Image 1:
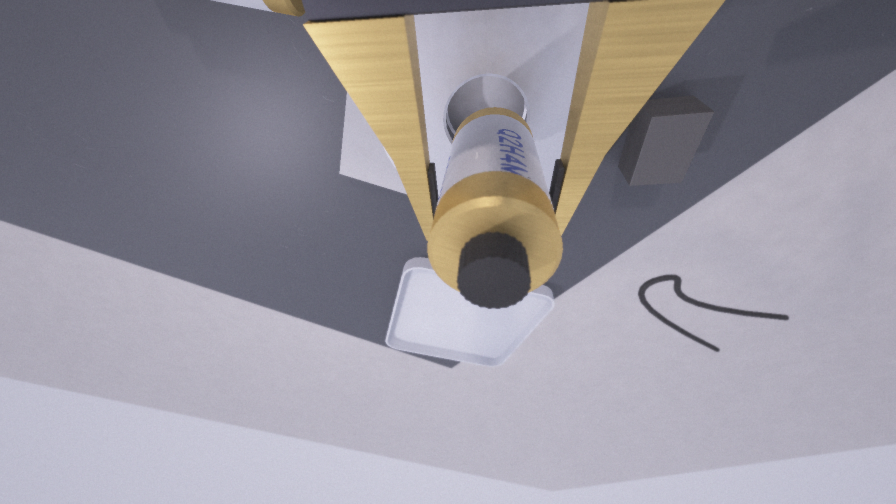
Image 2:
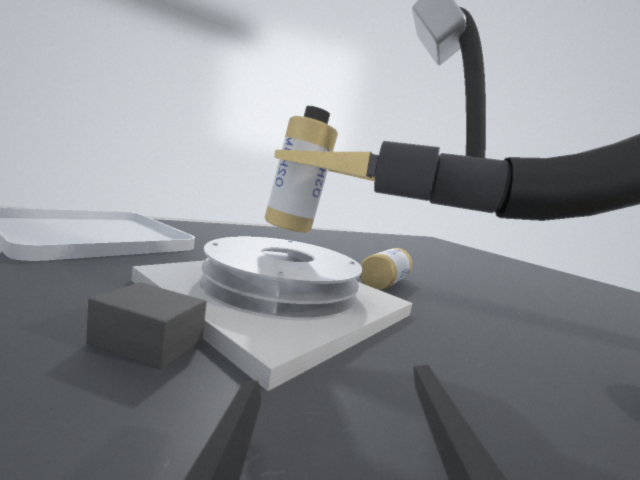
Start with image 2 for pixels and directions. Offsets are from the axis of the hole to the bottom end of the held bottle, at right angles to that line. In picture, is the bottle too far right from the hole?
No

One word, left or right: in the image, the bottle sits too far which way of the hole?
left

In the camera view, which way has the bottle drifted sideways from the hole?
To the left

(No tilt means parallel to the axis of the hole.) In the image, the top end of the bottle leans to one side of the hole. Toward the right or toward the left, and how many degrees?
Toward the right, 6°

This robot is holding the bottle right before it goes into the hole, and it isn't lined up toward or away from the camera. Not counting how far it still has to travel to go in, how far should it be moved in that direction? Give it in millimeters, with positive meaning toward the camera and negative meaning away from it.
-1.2 mm

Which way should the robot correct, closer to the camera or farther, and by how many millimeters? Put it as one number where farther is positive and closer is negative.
+1.2 mm
